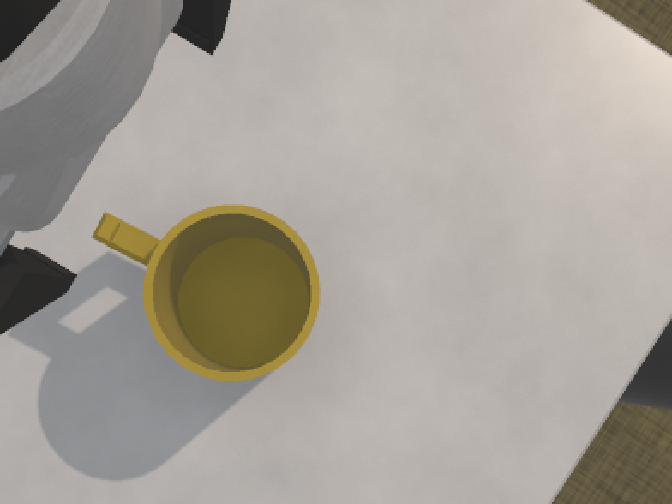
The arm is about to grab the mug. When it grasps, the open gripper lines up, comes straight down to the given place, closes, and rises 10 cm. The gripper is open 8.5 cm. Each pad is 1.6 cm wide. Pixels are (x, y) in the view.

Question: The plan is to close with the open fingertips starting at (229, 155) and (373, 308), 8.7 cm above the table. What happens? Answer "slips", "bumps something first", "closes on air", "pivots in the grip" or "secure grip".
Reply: slips
